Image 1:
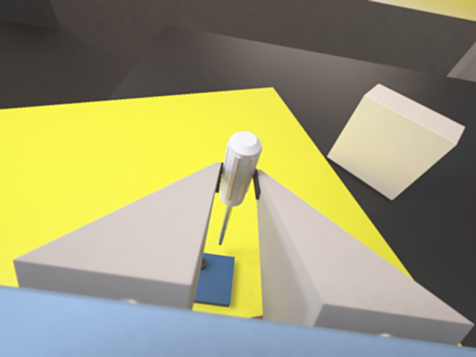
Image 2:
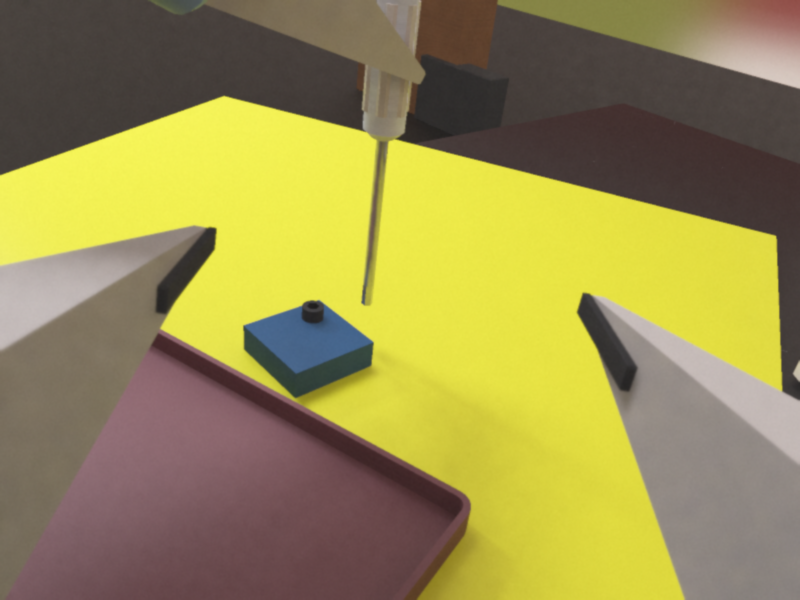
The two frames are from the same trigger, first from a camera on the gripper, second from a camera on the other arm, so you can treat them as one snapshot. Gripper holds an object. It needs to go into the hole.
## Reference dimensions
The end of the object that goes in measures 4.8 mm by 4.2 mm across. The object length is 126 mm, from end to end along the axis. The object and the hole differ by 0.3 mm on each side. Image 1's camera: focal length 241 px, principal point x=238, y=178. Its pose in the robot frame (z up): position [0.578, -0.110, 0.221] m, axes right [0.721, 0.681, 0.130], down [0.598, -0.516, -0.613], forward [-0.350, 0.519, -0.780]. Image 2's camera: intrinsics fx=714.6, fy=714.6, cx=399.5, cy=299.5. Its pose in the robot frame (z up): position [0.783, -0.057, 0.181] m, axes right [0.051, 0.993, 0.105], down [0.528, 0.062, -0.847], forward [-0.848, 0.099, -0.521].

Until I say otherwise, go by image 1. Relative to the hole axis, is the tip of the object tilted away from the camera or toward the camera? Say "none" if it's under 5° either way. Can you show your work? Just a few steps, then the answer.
Tip at x=220, y=243
50 mm back along its center line: x=226, y=216
If it were straight, that would be at x=225, y=214
The difference has a component of 1.5 px toward the camera
At about 1.24 px/mm, that's 1.5 / 1.24 = 1.2 mm
Its back end leans asin(1.2 / 50) = 1° that way, so its tip points away from the camera
Final answer: none
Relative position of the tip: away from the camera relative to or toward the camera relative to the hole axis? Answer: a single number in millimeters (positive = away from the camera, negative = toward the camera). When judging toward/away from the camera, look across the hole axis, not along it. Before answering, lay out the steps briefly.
Image 1: tip at x=220, y=243, hole at x=201, y=262
Image 2: tip at x=366, y=303, hole at x=313, y=305
Let g be the gap along the axis, d the offset away from image 1's camera, and s the offset to the right in image 1
s ≈ 14.3 mm
In image 1 it looks 15.6 mm out along the axis: 0.32 g + 0.94 d - 0.1 s = 15.6
In image 2 it looks 2.0 mm out along the axis: 0.84 g + 0.34 d - 0.41 s = 2.0
Solving: g = 2.4 mm, d = 17.3 mm
Final answer: 17.3
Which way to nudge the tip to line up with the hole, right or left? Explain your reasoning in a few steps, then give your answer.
Tip at x=220, y=243, hole at x=201, y=262
Gap along the axis ≈ 2.4 mm
Pushed straight in, it lands at x=219, y=244
Its miss has a component of 16.8 px right
Scale that way ≈ 1.17 px/mm
Offset = 16.8 / 1.17 = 14.4 mm
Final answer: left
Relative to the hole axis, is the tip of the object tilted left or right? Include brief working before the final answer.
Tip at x=220, y=243
50 mm back along its center line: x=226, y=216
If it were straight, that would be at x=225, y=214
The difference has a component of 1.9 px right
At about 1.41 px/mm, that's 1.9 / 1.41 = 1.3 mm
Its back end leans asin(1.3 / 50) = 1° that way, so its tip points left
Final answer: left
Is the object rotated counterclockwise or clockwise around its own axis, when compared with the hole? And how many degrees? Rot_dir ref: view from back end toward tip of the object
0°
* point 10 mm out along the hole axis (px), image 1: x=201, y=258
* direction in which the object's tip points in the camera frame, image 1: [-0.16, 0.59, 0.79]
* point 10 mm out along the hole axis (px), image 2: x=314, y=285
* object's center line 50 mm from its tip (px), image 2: x=377, y=196
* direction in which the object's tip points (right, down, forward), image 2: [-0.11, 0.83, 0.55]
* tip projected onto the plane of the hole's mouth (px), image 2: x=366, y=308
